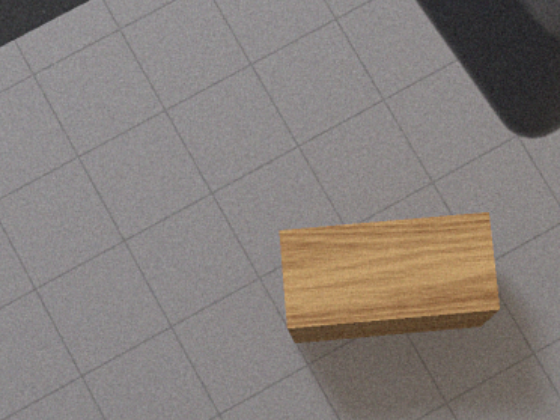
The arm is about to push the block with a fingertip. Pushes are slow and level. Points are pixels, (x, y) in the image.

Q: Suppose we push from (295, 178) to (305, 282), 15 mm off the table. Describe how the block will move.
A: It slides, and turns counterclockwise by about 40° (seen from above).
